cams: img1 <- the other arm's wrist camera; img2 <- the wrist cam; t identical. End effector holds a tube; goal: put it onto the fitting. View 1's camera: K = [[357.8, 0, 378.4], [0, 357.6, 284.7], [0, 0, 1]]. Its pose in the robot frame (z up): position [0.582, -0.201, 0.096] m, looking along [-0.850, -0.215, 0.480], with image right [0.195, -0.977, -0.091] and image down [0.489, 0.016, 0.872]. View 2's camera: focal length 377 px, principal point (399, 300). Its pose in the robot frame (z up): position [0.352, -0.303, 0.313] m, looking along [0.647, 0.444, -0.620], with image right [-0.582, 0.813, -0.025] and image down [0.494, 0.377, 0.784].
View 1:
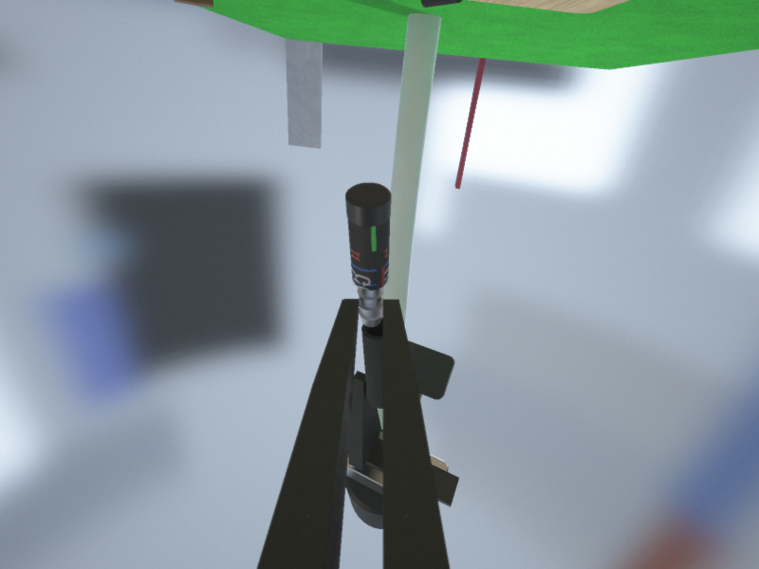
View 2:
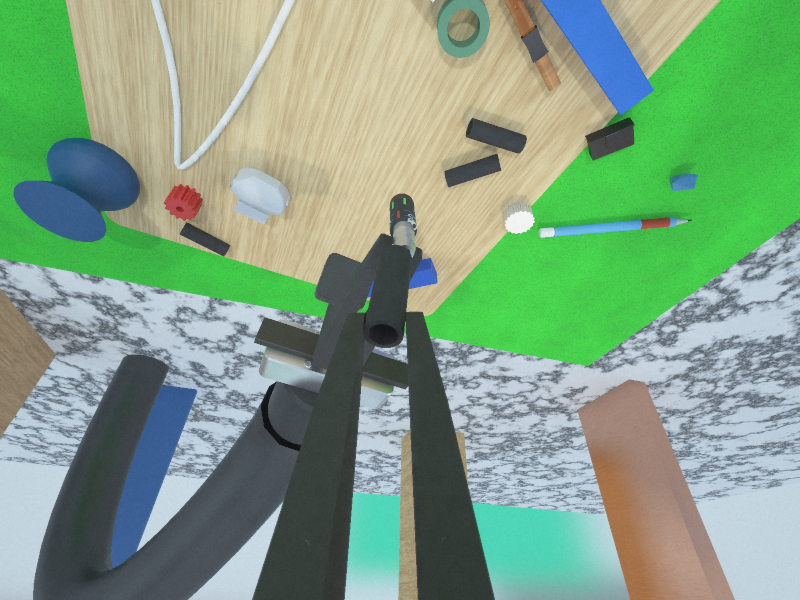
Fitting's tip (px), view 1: (371, 319)
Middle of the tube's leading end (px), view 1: (378, 327)
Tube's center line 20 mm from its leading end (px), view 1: (379, 358)
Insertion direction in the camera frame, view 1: [0.00, -0.70, -0.72]
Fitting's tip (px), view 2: (404, 253)
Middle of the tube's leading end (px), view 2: (395, 257)
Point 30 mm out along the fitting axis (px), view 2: (406, 287)
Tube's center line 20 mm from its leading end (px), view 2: (391, 285)
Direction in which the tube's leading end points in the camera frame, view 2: [0.09, -0.67, 0.73]
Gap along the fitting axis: 1 mm
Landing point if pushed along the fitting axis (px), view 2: (395, 256)
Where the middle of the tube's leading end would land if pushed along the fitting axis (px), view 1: (378, 325)
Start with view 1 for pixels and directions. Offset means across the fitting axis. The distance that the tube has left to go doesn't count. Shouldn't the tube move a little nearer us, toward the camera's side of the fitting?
No
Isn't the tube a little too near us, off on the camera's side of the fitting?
Yes
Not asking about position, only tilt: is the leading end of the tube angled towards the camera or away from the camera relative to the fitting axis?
Away
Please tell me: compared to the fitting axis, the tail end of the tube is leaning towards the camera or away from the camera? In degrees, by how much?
10° towards
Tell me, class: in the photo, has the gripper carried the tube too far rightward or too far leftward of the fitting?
It has carried it too far rightward.
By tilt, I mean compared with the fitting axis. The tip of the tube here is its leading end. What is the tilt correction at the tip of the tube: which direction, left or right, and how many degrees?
Right, 2°
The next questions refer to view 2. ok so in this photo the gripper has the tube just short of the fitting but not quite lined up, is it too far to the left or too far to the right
too far to the left
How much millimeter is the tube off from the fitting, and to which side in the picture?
4 mm to the left
